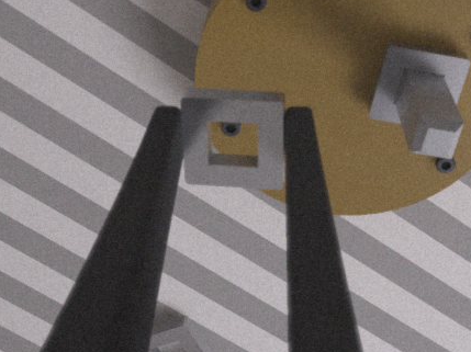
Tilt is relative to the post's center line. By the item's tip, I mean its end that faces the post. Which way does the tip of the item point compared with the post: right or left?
Right
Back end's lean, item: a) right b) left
b
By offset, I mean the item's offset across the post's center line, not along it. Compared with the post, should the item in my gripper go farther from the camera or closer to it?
It should go farther from the camera.
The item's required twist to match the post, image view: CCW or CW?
CW
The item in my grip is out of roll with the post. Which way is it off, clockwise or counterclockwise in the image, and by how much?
Counterclockwise, by 11°.
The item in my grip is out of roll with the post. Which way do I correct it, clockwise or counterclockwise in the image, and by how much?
Clockwise, by 11°.
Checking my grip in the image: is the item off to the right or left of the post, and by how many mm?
Left, 46.9 mm
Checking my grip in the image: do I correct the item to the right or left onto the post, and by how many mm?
Right, 46.9 mm
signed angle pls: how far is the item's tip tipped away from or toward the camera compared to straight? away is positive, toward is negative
+2°
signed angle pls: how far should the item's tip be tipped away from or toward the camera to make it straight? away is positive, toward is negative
-2°
